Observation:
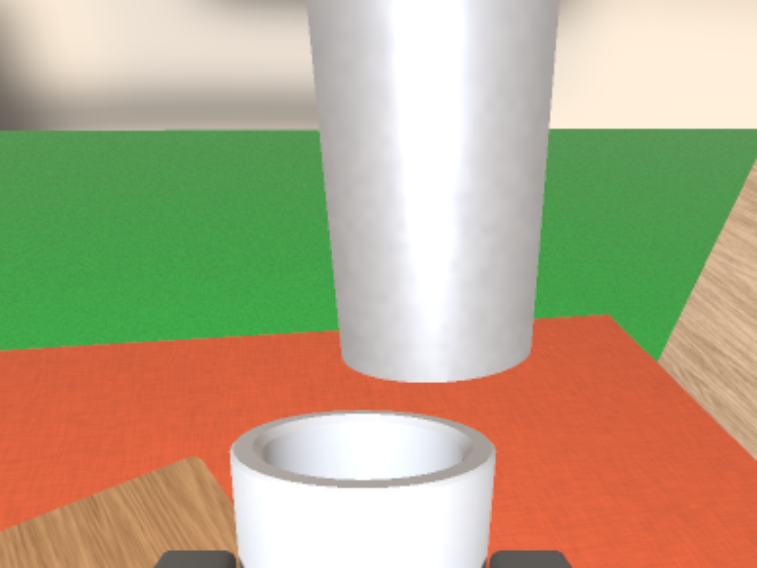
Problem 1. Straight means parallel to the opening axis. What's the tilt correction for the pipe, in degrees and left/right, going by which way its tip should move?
4° left
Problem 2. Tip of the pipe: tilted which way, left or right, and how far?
4° to the right
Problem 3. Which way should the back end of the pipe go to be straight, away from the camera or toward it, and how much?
Away from the camera, 11 degrees.
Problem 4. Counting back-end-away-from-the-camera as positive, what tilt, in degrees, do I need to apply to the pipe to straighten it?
11 degrees
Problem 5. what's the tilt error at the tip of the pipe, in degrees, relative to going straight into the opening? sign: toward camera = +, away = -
-11°
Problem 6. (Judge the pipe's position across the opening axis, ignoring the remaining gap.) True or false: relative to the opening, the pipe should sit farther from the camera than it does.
True
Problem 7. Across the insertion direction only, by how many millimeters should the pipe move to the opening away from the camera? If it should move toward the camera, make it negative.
+4 mm
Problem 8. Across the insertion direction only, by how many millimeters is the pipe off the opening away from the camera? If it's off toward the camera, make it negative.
-4 mm
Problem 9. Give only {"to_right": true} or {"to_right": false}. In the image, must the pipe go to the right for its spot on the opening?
{"to_right": false}
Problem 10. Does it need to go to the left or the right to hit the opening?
left
